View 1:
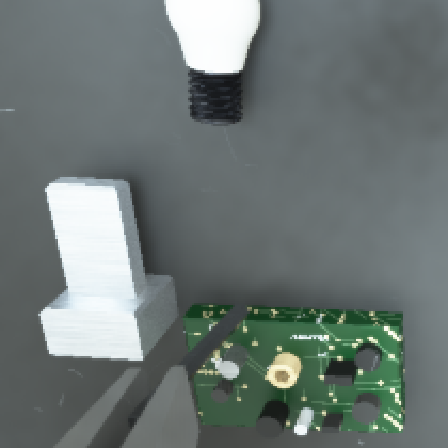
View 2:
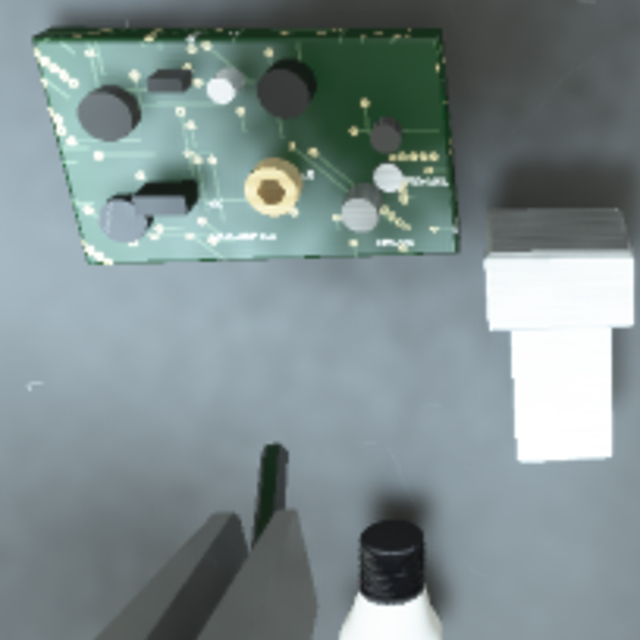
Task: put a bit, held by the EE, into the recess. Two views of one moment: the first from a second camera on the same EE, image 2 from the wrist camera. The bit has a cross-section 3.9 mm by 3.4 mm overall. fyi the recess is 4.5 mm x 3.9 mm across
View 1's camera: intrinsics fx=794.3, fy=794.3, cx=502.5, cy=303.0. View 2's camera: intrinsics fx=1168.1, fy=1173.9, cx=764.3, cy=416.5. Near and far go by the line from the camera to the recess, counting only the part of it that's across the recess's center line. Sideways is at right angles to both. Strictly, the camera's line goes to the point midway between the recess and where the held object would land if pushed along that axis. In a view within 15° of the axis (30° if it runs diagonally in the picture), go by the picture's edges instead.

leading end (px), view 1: [241, 310]
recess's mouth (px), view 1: [281, 376]
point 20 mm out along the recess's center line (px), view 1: [260, 420]
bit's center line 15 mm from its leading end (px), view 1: [210, 344]
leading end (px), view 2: [274, 452]
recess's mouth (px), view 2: [271, 192]
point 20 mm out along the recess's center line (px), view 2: [246, 235]
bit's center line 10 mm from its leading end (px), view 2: [271, 486]
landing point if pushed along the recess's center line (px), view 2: [299, 382]
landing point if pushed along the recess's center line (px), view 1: [271, 264]
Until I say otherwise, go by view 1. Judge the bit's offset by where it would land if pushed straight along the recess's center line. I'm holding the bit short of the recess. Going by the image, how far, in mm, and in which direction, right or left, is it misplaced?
15.9 mm, left
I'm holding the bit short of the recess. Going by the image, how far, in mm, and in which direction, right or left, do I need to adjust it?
15.9 mm, right
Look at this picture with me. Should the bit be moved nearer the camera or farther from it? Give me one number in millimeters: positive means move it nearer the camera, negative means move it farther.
-28.8 mm
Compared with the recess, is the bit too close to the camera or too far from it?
Too close
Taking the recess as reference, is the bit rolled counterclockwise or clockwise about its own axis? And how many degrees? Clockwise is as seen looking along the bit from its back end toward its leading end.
Hard to tell from this view: somewhere between 5 deg clockwise and 26 deg counterclockwise. I'd look again from closer, or from another side.
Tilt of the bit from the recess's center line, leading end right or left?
right
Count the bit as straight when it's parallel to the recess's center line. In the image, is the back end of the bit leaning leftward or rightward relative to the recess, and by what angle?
Leftward, 6°
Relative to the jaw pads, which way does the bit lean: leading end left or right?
right
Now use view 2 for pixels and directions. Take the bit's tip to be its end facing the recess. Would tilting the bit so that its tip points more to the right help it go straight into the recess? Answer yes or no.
yes
